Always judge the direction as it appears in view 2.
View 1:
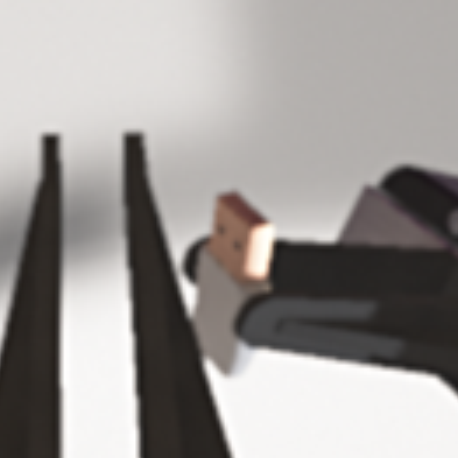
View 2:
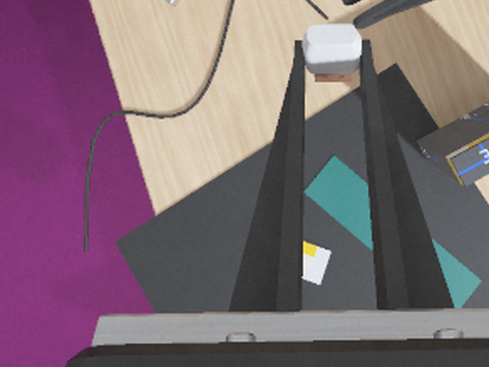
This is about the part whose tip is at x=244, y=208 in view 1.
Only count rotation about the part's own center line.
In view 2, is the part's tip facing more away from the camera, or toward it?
Away
